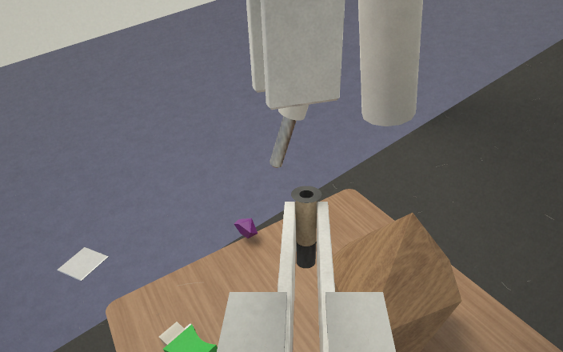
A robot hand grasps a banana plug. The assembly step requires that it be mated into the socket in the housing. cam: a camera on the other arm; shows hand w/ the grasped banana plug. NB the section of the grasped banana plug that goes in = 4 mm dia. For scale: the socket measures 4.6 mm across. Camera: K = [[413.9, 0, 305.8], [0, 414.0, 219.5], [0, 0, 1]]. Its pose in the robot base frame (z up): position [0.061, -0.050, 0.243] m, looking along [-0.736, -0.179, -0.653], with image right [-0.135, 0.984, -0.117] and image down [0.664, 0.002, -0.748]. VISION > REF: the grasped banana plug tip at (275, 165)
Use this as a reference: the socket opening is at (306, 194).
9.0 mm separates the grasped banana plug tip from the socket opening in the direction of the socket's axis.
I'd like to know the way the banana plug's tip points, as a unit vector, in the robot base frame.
[0.11, -0.40, -0.91]

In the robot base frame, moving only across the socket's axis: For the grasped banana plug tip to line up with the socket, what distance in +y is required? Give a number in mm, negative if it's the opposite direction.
10

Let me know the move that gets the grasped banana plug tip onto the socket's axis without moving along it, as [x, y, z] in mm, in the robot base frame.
[1.4, 10.0, -1.0]

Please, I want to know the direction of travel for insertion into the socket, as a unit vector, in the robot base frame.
[0.08, -0.11, -0.99]

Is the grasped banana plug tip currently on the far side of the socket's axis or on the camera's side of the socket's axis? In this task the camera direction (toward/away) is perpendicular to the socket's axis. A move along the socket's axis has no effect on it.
far side

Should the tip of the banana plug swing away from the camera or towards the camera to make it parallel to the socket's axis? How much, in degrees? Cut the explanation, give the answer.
towards, 1 degree

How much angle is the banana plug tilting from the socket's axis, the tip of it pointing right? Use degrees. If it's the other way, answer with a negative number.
-17

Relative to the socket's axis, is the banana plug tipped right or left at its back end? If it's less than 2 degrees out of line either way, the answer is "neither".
right
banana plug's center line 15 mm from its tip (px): (288, 122)
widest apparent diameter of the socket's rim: 14 px
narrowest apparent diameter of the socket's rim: 8 px
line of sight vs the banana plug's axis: 60 degrees
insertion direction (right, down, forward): [-0.01, 0.80, 0.61]
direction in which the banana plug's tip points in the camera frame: [-0.30, 0.75, 0.59]
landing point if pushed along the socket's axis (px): (276, 189)
